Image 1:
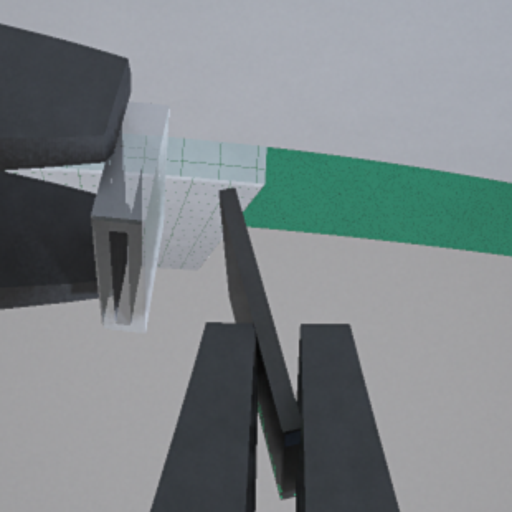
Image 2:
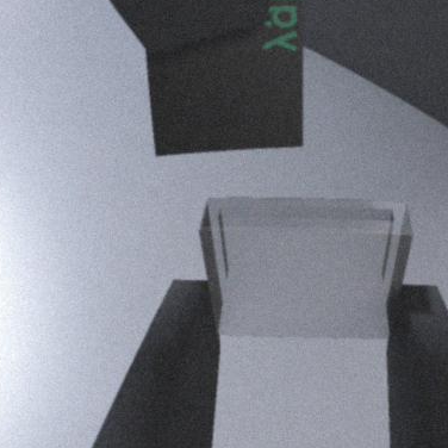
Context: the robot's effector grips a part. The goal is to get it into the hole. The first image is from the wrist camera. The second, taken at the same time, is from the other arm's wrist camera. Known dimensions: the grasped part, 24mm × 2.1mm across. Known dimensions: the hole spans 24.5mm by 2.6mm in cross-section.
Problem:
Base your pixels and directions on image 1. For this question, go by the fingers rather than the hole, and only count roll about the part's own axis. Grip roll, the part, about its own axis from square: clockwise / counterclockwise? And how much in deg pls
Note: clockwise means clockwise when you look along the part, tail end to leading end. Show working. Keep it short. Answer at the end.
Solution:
Across its leading end, its midline runs from x=223, y=248 to x=239, y=244
Square in the fingers, that would run from x=223, y=248 to x=239, y=244
So it's rolled about 0°
So: 0°

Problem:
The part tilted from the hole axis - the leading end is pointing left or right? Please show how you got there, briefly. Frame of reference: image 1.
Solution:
Leading end at x=231, y=246
30 mm back along its center line: x=286, y=454
If it were straight, that would be at x=211, y=457
The difference has a component of 73.0 px right
At about 8.72 px/mm, that's 73.0 / 8.72 = 8.4 mm
Its tail end leans asin(8.4 / 30) = 16° that way, so its leading end points left
So: left

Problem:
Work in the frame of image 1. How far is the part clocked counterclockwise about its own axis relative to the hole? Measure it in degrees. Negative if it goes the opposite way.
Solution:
+9

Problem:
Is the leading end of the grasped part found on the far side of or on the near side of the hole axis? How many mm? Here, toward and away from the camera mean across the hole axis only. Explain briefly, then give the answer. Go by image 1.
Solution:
Image 1: leading end at x=231, y=246, hole at x=120, y=282
Image 2: leading end at x=229, y=149, hole at x=306, y=212
Let g be the gap along the axis, d the offset away from image 1's camera, and s the offset to the right in image 1
s ≈ 14.7 mm
In image 1 it looks -7.6 mm out along the axis: 0.83 g + 0.55 d - 0.05 s = -7.6
In image 2 it looks -12.8 mm across the axis (right is positive): 1.0 d + 0.06 s = -12.8
Solving: g = 0.8 mm, d = -13.7 mm
So: near side, 13.7 mm

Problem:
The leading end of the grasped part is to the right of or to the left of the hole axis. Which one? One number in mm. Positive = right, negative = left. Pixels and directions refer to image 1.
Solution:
+14.7

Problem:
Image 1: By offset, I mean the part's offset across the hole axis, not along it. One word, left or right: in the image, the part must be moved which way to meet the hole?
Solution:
left

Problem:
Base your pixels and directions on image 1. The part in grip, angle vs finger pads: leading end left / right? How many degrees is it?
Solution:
left, 14°
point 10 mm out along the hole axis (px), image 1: x=109, y=340
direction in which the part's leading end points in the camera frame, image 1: [-0.23, -0.86, 0.45]
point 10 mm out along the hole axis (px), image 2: x=307, y=151
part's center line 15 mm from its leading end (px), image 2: x=224, y=58
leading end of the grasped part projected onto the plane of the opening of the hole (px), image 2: x=229, y=153
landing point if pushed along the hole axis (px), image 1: x=231, y=242
